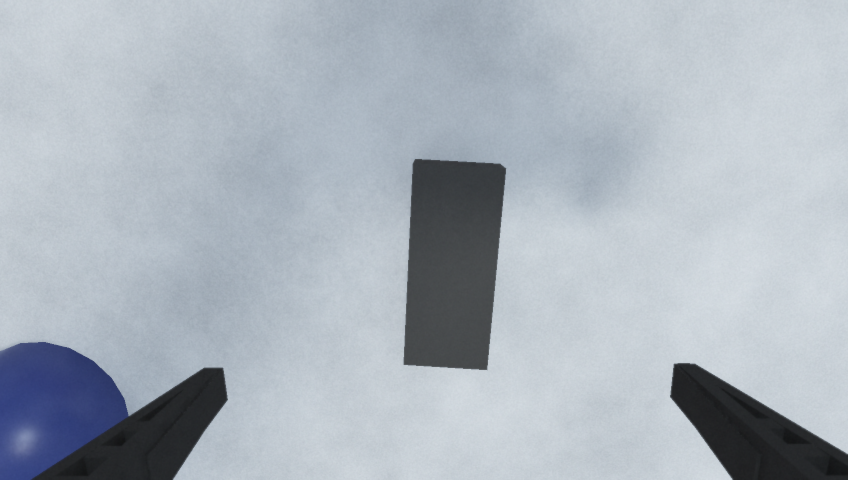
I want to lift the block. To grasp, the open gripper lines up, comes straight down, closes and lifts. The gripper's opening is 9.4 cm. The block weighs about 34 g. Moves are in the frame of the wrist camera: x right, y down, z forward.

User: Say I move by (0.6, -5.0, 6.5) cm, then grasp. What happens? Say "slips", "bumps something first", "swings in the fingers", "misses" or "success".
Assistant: success
